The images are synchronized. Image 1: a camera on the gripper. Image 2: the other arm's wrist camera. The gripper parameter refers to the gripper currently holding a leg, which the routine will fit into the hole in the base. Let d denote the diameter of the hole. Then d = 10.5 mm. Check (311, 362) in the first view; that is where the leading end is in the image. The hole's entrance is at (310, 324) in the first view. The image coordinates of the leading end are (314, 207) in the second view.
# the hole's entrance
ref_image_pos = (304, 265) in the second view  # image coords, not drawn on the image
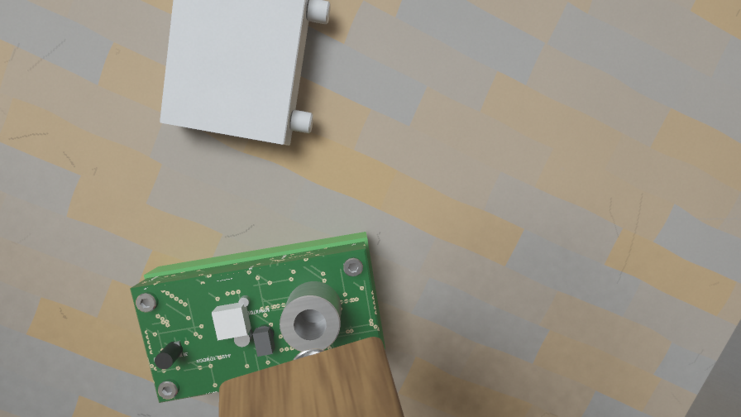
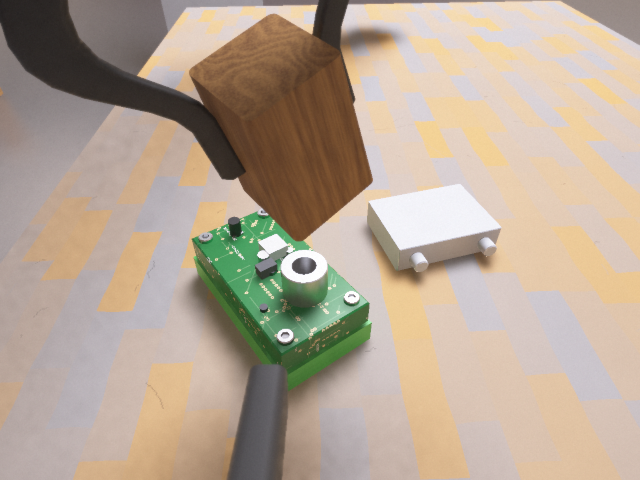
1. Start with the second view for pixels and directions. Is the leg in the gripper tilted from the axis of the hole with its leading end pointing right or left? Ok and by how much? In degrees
Right, 12 degrees

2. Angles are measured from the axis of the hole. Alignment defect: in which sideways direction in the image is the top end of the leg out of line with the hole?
Left

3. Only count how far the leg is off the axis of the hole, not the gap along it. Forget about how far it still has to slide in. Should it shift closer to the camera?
No

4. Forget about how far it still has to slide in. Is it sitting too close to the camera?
Yes

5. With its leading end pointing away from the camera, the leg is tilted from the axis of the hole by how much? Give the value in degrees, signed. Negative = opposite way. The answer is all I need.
18

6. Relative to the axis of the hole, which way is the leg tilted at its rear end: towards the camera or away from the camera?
Towards

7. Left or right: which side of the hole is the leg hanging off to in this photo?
right

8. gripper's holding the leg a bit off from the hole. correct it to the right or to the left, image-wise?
to the left
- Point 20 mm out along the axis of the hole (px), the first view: (302, 355)
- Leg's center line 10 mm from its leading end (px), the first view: (316, 396)
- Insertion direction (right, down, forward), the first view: [-0.05, -0.13, 0.99]
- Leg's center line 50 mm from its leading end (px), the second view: (275, 100)
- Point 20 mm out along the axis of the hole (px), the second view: (302, 228)
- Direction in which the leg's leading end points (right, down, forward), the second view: [0.19, 0.49, 0.85]
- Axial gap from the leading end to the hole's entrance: 31.1 mm
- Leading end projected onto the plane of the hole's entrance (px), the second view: (316, 267)
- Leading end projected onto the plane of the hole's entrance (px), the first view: (320, 313)
